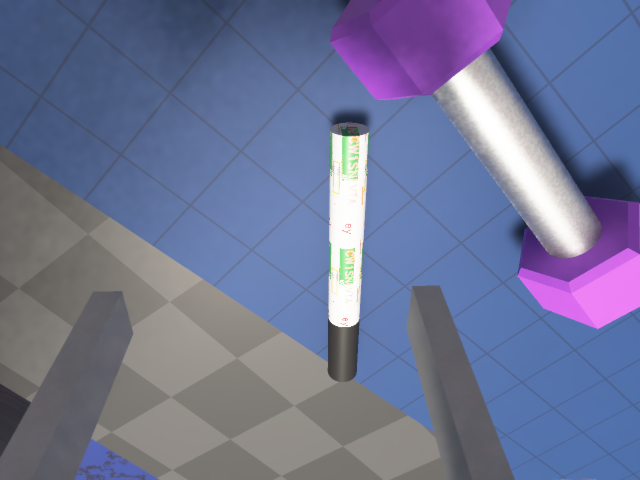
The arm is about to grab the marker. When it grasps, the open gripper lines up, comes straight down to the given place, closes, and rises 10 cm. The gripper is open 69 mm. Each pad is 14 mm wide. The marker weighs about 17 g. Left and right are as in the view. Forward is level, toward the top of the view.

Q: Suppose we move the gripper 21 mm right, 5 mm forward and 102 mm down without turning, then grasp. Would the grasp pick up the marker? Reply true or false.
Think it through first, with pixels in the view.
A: Open fingertips: [248, 136] and [413, 135]
Their height above the table: 3 mm
Way in: clear.
The fingers overlap it by 13 mm from their tips.
Width at the pads: 16 mm
Once gripped, the pads press on it head-on.
Weight: about 17 g
Center of mass: [345, 269], 67 mm horizontally from the middle of where it's gripped
The pads can hold that.
Answer: true

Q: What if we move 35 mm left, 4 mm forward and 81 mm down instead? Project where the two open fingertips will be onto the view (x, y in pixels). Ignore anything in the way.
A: [95, 162] and [278, 160]

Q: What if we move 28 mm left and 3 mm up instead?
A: [5, 321] and [295, 315]
